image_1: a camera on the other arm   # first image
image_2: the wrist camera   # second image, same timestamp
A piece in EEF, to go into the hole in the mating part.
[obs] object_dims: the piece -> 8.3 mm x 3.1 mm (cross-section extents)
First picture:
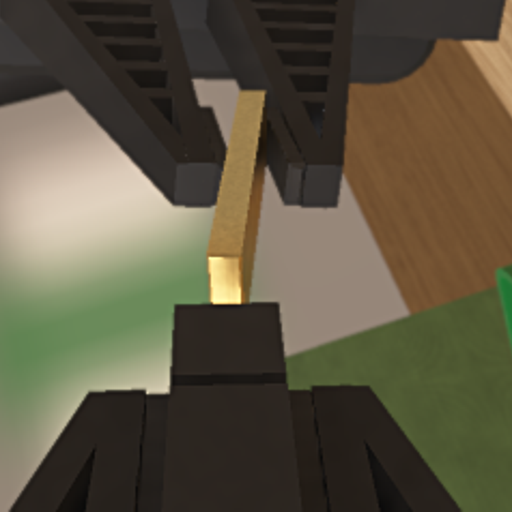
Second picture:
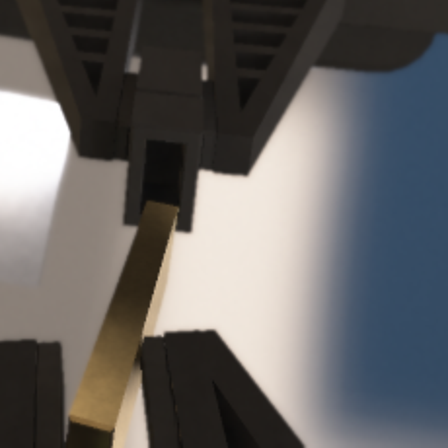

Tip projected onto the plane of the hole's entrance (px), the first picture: (228,375)
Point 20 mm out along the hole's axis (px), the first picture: (224,234)
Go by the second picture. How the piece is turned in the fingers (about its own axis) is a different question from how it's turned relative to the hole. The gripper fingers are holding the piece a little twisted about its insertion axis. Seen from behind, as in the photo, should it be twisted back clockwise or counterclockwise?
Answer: Counterclockwise
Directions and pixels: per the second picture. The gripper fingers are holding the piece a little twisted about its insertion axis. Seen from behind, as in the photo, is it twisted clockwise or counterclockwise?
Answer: Clockwise
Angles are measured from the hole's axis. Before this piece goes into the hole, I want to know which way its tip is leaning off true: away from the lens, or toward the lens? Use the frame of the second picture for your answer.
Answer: Away from the lens
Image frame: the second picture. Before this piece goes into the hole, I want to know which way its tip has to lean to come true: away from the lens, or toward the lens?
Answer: Toward the lens
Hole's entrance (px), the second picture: (161,180)
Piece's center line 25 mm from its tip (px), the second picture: (104,411)
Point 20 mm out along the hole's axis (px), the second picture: (154,296)
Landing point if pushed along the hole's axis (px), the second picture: (161,183)
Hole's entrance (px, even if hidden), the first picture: (228,371)
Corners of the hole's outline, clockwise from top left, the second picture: (146,140), (185,144), (177,220), (139,215)
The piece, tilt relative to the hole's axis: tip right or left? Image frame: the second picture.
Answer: Right
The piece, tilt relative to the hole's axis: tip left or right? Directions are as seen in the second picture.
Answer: Right
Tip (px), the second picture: (157,240)
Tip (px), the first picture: (226,293)
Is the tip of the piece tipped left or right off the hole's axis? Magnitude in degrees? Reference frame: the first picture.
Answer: Left, 7°
